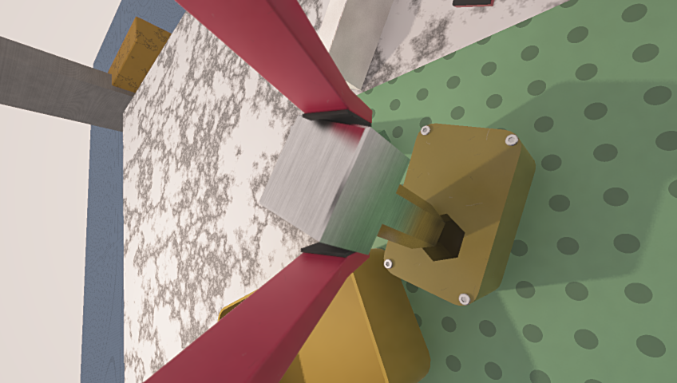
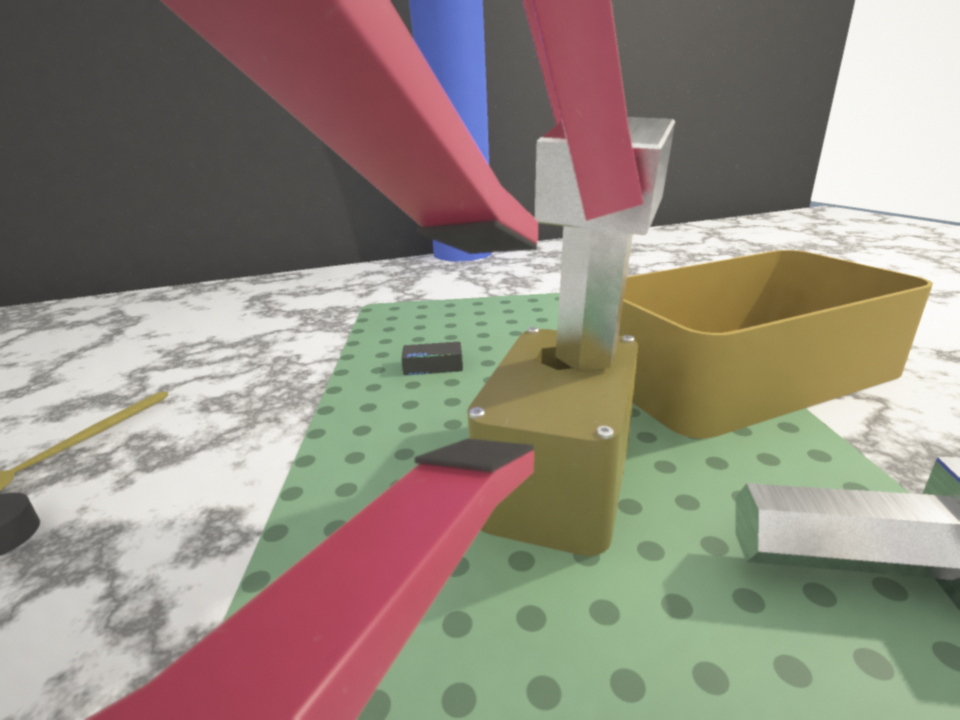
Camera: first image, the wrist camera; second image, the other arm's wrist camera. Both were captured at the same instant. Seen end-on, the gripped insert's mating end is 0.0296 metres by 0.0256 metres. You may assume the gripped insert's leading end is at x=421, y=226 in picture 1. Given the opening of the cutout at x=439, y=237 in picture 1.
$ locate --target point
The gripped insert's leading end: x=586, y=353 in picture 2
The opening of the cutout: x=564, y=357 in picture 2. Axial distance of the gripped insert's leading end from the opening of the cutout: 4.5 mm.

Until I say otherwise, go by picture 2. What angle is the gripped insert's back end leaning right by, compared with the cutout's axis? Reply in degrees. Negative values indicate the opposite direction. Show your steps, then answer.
Tip at x=586, y=353
50 mm back along its center line: x=596, y=255
If it were straight, that would be at x=591, y=248
The difference has a component of 4.7 px right
At about 2.4 px/mm, that's 4.7 / 2.4 = 2.0 mm
Its back end leans asin(2.0 / 50) = 2° that way, so its tip points left
Answer: +2
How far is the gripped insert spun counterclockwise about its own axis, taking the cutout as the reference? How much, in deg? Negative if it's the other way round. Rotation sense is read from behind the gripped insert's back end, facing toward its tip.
-4
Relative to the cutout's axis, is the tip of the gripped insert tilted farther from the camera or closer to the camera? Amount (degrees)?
10° farther
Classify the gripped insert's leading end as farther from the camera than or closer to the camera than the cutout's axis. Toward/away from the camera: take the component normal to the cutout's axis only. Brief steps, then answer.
Picture 2: tip at x=586, y=353, cutout at x=564, y=357
Picture 1: tip at x=421, y=226, cutout at x=439, y=237
Let g be the gap along the axis, d the offset away from picture 2's camera, and s the offset to the right in picture 2
s ≈ 10.3 mm
In picture 2 it looks 1.9 mm out along the axis: 0.91 g + 0.42 d - 0.01 s = 1.9
In picture 1 it looks -6.5 mm across the axis (down is positive): 0.99 d - 0.16 s = -6.5
Solving: g = 4.5 mm, d = -4.9 mm
Answer: closer
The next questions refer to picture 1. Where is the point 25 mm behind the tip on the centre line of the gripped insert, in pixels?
x=402, y=216
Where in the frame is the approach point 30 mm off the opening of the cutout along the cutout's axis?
x=418, y=237
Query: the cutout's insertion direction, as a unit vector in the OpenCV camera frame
[0.63, 0.12, 0.76]
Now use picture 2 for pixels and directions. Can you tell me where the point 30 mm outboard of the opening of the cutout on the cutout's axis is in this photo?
x=565, y=298
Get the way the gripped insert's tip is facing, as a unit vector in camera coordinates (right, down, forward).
[0.04, 0.81, 0.59]
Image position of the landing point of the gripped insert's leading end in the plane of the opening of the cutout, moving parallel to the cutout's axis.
x=585, y=362
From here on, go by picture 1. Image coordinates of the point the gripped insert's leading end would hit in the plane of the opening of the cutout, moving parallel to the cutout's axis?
x=424, y=226
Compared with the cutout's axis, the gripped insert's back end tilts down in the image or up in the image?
up
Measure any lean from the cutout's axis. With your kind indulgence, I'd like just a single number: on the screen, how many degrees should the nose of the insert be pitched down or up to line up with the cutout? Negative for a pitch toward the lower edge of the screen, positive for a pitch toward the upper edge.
+11°
